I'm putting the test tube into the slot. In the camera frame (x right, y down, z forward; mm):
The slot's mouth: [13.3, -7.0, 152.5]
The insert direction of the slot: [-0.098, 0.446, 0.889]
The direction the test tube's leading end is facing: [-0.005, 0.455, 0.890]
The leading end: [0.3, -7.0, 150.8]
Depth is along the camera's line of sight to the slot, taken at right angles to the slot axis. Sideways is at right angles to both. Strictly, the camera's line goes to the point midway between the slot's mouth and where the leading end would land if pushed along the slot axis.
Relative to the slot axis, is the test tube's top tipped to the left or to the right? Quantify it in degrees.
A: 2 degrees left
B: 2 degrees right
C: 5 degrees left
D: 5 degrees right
C

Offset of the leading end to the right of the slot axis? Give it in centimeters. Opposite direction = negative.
-1.2

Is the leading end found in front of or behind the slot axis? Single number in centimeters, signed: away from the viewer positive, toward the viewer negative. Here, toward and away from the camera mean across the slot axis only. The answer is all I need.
-0.4
